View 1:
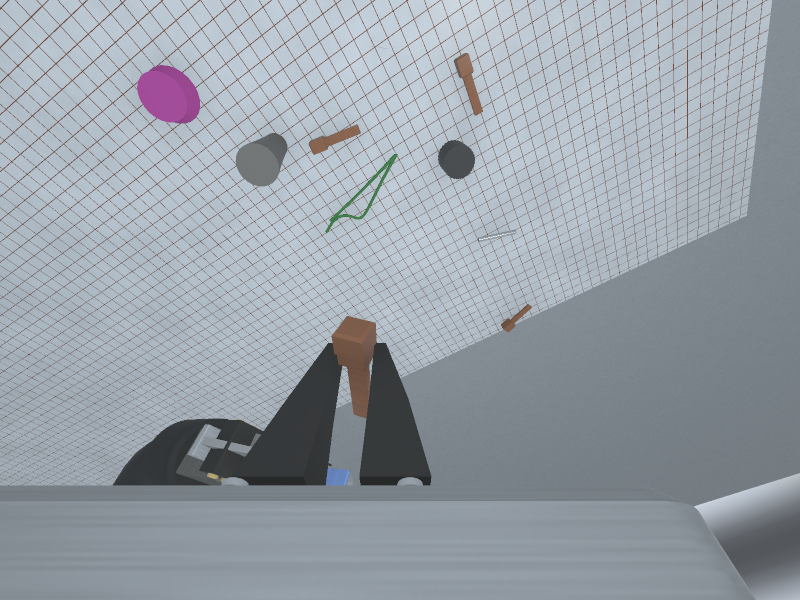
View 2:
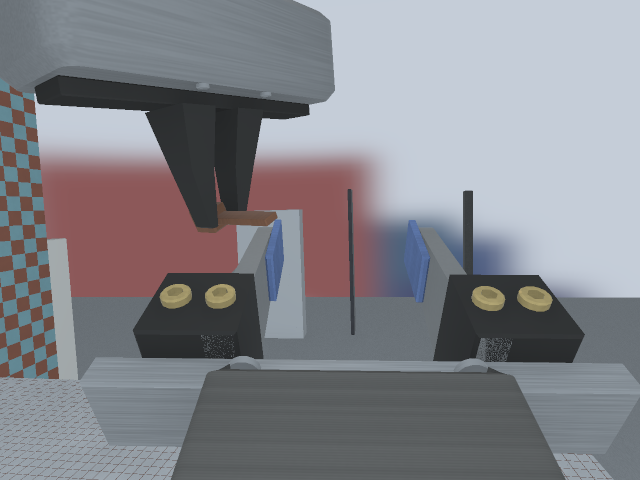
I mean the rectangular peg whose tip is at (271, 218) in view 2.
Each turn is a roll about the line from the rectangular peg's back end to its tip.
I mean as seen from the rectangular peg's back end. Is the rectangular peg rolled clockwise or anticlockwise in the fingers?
Clockwise
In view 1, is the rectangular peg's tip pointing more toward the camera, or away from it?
Away
